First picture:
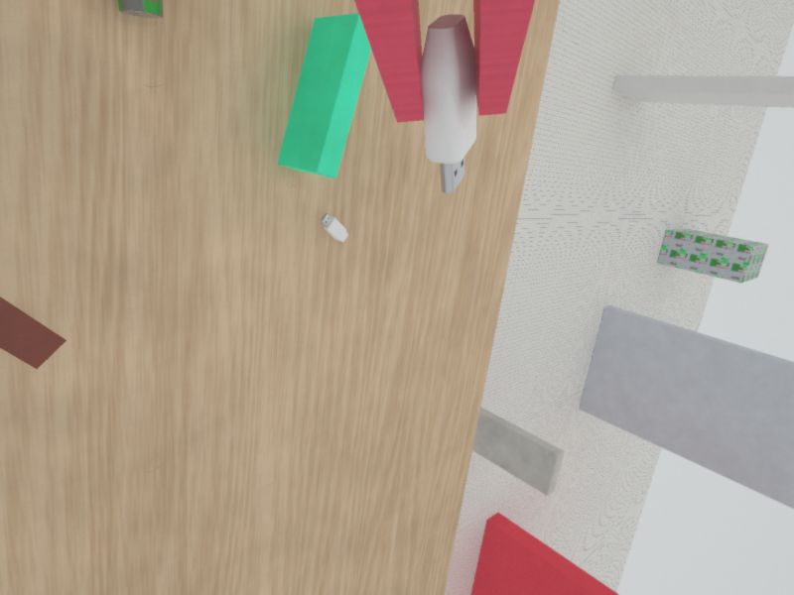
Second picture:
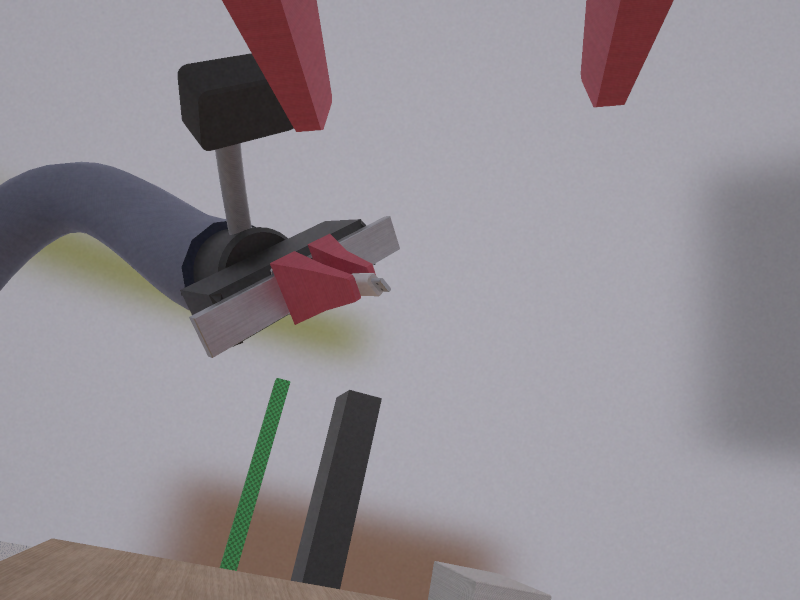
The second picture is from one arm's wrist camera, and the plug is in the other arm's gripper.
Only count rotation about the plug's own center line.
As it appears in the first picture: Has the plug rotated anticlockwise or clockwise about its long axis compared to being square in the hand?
clockwise
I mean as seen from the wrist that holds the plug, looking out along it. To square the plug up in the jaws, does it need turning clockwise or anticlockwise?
anticlockwise
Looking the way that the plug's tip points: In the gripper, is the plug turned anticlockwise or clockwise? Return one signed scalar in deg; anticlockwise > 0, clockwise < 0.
-21
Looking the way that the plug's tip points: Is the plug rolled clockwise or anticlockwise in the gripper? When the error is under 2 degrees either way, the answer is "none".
clockwise
